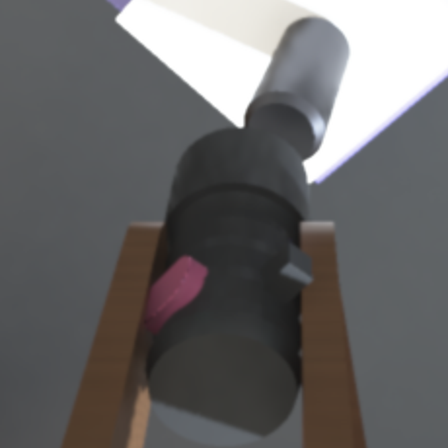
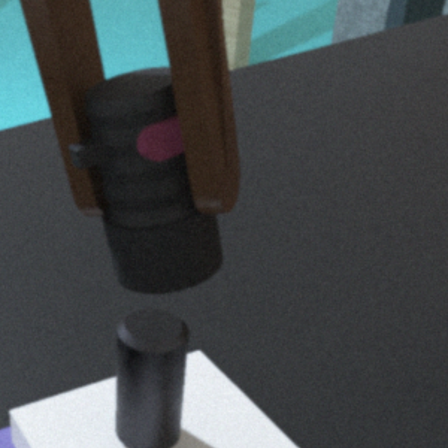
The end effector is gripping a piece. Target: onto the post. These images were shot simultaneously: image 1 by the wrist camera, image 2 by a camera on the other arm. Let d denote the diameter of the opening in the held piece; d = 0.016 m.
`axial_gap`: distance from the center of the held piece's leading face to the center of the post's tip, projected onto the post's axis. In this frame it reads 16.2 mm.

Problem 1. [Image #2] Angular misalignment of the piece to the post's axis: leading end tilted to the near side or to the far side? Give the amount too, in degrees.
3° to the near side
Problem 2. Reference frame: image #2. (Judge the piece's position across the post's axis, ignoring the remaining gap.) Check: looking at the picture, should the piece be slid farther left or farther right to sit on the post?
Farther left
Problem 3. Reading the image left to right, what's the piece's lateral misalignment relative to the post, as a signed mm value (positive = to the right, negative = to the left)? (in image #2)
+2.4 mm
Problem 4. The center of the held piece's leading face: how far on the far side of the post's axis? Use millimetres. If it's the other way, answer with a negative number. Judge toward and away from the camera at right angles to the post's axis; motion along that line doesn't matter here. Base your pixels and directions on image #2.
-1.5
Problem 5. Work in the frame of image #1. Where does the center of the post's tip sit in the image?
(281, 133)
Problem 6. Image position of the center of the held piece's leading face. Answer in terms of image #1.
(241, 184)
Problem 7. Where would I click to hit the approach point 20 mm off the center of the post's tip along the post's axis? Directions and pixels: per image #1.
(251, 205)
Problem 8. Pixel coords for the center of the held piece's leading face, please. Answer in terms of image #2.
(168, 266)
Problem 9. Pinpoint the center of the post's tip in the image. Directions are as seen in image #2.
(153, 324)
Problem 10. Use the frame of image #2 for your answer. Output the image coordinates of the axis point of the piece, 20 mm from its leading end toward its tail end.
(151, 178)
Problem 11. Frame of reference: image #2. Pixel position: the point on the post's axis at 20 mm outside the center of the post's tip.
(157, 246)
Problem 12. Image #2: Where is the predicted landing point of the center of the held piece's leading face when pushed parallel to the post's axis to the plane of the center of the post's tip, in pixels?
(164, 329)
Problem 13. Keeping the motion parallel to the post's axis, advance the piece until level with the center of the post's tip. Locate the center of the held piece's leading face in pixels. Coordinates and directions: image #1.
(266, 127)
